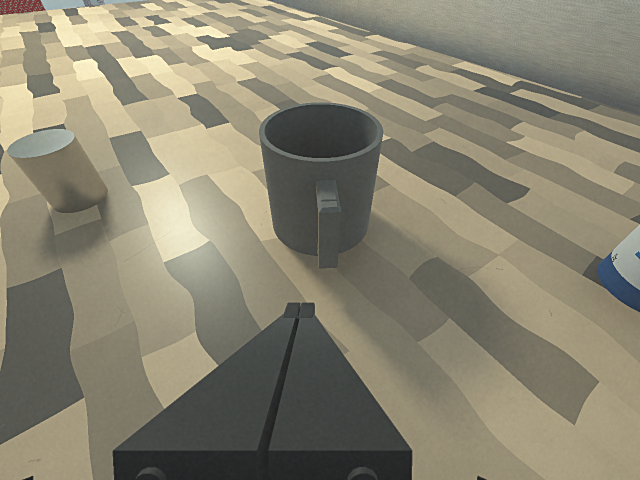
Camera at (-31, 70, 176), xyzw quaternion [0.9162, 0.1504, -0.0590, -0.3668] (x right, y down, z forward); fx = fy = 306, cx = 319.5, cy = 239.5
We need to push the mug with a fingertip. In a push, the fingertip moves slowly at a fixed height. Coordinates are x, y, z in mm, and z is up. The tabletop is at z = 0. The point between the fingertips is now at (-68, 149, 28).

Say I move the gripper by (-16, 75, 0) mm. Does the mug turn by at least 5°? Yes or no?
No

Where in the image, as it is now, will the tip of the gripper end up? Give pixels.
(317, 218)

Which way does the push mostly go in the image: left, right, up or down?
up
